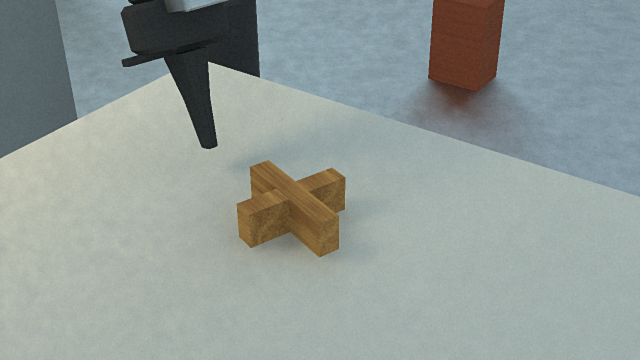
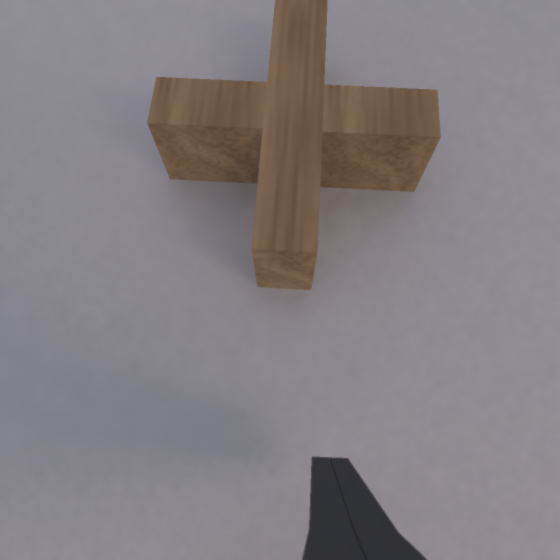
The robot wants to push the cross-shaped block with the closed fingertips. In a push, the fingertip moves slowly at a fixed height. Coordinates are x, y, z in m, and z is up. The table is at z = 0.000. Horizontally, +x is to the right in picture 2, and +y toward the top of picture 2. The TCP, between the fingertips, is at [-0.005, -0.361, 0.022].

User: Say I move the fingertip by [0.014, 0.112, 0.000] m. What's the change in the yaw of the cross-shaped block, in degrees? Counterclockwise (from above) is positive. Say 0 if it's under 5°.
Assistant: 26
